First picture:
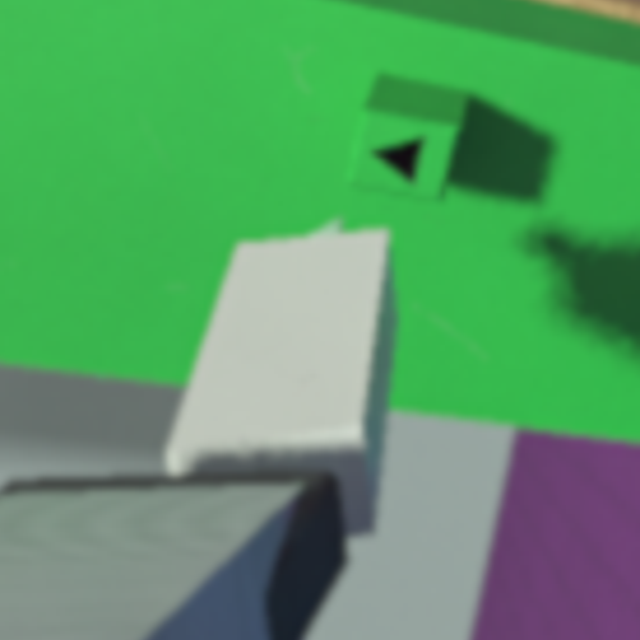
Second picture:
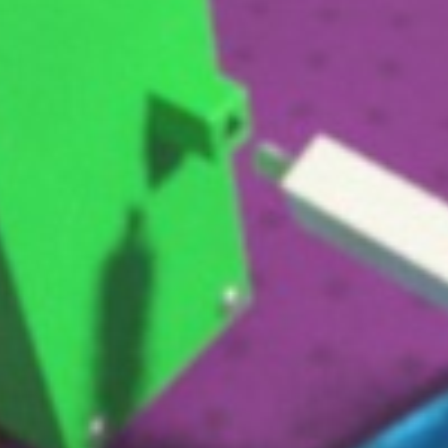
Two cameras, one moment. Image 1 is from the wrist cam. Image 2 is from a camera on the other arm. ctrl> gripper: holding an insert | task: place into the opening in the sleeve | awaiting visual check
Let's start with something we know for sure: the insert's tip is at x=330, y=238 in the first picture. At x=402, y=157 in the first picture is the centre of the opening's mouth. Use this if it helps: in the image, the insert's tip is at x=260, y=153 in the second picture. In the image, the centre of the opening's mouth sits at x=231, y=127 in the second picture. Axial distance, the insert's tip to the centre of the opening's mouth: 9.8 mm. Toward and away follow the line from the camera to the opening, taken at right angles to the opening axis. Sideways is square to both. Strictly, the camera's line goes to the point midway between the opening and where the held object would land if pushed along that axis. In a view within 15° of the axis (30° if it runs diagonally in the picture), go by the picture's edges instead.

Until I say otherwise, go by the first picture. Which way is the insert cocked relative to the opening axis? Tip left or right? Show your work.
Tip at x=330, y=238
30 mm back along its center line: x=290, y=421
If it were straight, that would be at x=264, y=412
The difference has a component of 27.8 px right
At about 15.29 px/mm, that's 27.8 / 15.29 = 1.8 mm
Its back end leans asin(1.8 / 30) = 3° that way, so its tip points left
Answer: left
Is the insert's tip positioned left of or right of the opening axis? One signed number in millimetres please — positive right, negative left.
-3.7
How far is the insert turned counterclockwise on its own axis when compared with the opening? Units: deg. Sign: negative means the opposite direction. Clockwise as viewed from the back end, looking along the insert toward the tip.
16
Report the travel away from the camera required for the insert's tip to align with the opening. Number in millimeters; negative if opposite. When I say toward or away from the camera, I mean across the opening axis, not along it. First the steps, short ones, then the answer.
The first picture: tip at x=330, y=238, opening at x=402, y=157
The second picture: tip at x=260, y=153, opening at x=231, y=127
Let g be the gap along the axis, d the offset away from the first picture's camera, and s the offset to the right in the first picture
s ≈ -3.7 mm
In the first picture it looks 8.5 mm out along the axis: 0.37 g + 0.93 d + 0.03 s = 8.5
In the second picture it looks 5.1 mm out along the axis: 0.85 g - 0.36 d + 0.38 s = 5.1
Solving: g = 9.9 mm, d = 5.3 mm
Answer: -5.3
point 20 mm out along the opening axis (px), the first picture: x=376, y=243
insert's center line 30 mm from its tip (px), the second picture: x=436, y=253
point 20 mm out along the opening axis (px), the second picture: x=342, y=182
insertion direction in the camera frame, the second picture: [-0.84, -0.41, 0.36]
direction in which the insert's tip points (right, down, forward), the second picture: [-0.82, -0.47, 0.33]
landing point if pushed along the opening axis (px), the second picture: x=206, y=125
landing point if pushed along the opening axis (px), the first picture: x=346, y=196
